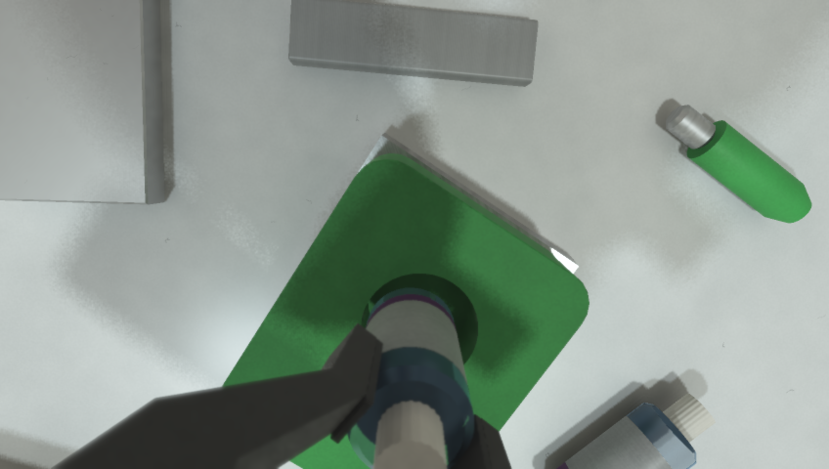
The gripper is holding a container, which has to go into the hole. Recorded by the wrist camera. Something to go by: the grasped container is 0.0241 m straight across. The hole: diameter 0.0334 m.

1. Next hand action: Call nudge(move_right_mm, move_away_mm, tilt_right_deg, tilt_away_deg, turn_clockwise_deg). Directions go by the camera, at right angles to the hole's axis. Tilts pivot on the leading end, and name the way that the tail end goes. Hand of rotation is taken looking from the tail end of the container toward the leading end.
nudge(2.5, 2.3, 0, 0, 0)

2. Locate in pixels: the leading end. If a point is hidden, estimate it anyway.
[410, 327]

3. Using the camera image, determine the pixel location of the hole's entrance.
[419, 329]

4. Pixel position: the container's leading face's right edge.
[446, 327]

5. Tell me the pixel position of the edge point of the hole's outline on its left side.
[360, 329]

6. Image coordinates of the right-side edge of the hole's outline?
[478, 330]

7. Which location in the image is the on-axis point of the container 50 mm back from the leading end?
[410, 433]

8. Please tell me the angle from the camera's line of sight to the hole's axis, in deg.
22 degrees

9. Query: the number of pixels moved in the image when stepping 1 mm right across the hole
3.5

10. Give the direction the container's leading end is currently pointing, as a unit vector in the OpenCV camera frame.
[-0.01, -0.21, 0.98]

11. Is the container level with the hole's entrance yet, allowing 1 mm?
No

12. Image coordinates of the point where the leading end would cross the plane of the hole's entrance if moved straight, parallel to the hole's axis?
[410, 322]

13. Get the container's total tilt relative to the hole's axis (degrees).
1 degree
